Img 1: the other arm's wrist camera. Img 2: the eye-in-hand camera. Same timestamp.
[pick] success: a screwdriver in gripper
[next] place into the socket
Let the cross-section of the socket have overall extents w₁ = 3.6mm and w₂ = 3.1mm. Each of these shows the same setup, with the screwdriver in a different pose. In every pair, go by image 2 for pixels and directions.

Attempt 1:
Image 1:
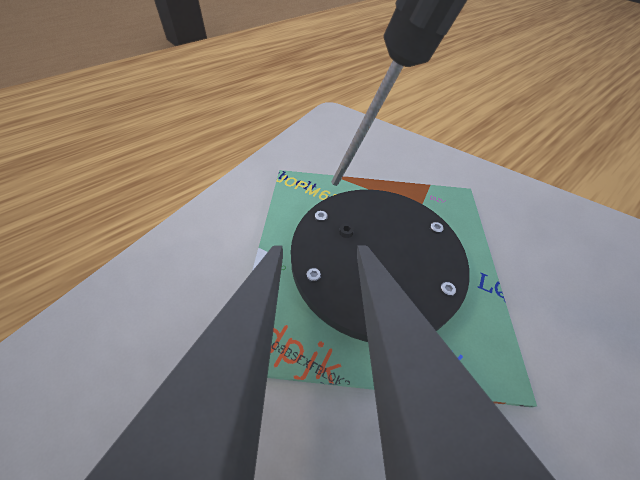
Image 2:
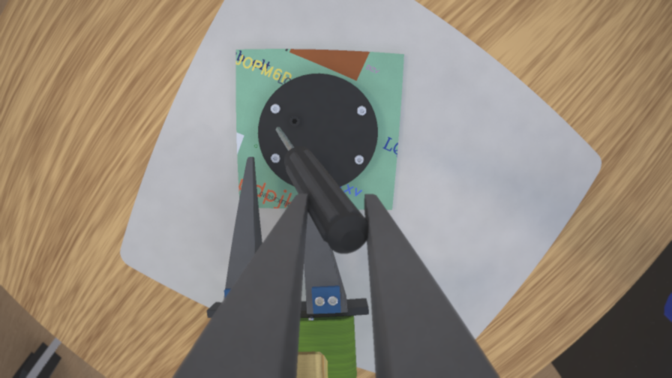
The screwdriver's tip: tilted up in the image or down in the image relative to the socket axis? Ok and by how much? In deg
5.7° up

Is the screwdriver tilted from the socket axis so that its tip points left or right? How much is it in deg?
15.1° left

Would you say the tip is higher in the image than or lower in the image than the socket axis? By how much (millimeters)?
0.3 mm lower
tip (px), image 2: (278, 129)
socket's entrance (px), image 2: (294, 121)
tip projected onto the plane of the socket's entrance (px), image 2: (282, 122)
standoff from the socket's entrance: 28.0 mm

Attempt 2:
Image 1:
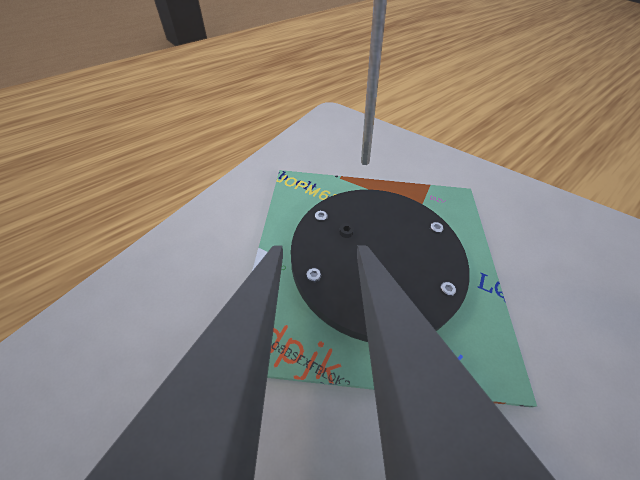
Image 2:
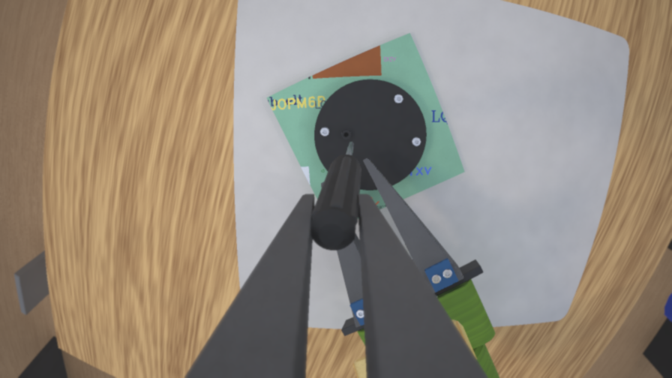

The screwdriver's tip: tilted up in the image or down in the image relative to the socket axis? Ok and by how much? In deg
1.1° up

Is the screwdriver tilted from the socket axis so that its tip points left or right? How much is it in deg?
4.9° right

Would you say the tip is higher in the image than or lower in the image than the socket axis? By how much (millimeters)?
0.9 mm higher
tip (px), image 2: (351, 143)
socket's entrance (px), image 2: (346, 134)
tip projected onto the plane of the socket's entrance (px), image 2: (349, 133)
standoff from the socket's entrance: 38.7 mm

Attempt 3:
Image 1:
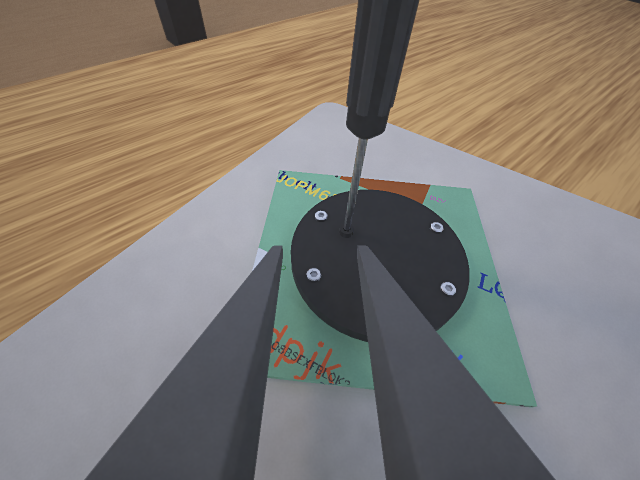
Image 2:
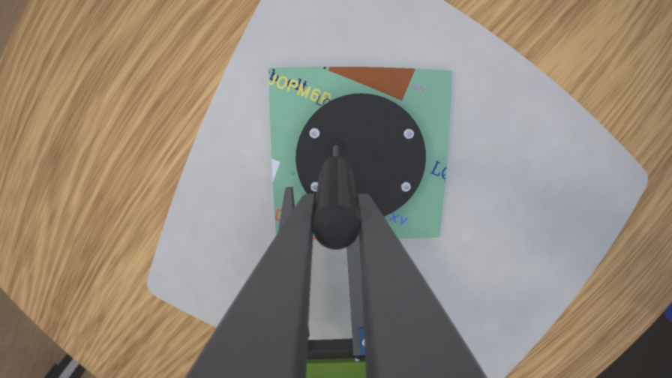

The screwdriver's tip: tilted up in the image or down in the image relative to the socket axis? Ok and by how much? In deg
0.0°

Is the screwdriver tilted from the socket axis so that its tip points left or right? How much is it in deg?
0.0°

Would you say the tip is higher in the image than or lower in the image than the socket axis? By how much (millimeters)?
0.0 mm
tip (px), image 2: (336, 146)
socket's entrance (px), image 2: (336, 146)
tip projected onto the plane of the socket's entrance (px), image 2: (336, 146)
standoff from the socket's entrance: 0.1 mm

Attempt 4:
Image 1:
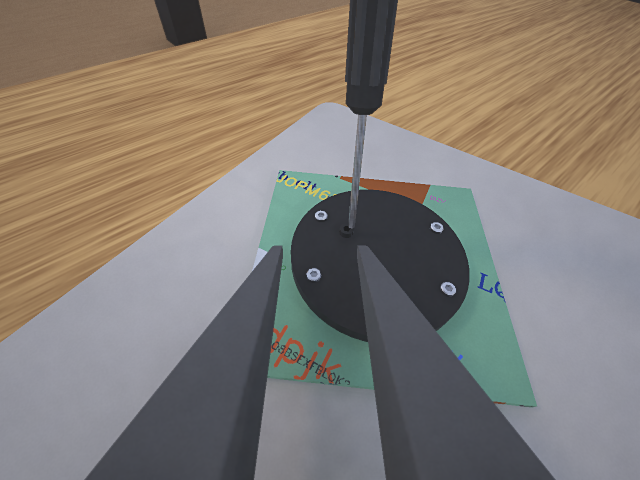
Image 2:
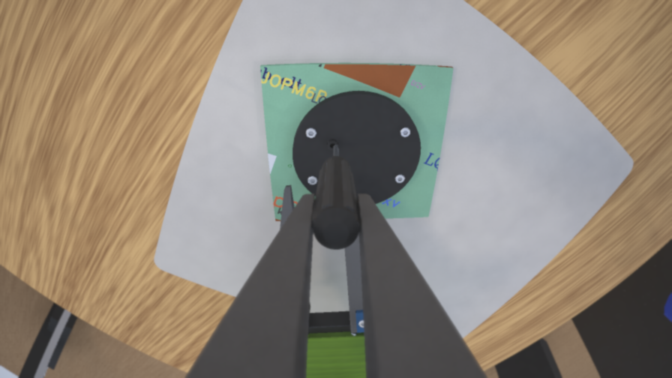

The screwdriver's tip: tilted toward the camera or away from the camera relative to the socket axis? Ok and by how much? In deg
16.7° away

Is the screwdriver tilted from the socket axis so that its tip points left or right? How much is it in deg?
1.3° right
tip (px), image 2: (336, 146)
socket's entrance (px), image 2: (332, 145)
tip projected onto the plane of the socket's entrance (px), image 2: (336, 145)
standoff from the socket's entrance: 1.3 mm

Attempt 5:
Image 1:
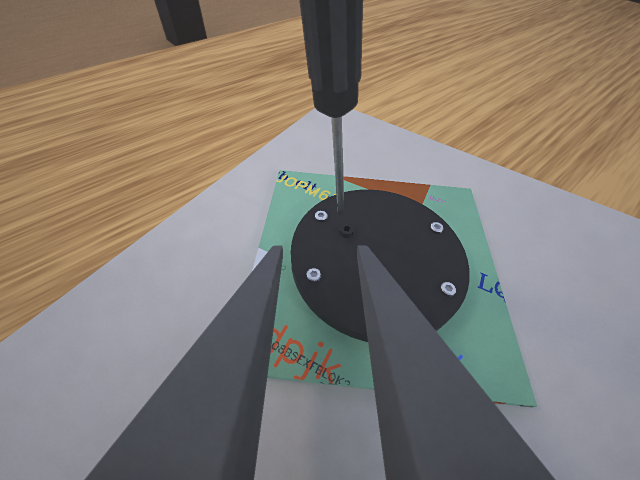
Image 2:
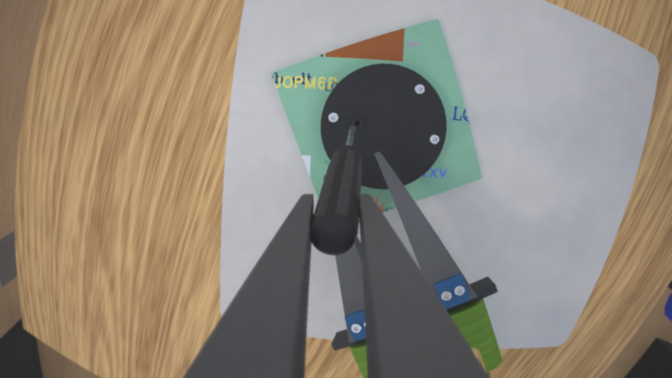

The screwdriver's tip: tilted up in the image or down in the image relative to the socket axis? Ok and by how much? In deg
7.1° up

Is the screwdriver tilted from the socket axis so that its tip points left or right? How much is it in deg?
5.1° right

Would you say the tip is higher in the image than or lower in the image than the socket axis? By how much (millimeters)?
1.3 mm lower
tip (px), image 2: (352, 127)
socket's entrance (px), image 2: (357, 123)
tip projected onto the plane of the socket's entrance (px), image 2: (351, 125)
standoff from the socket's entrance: 10.4 mm
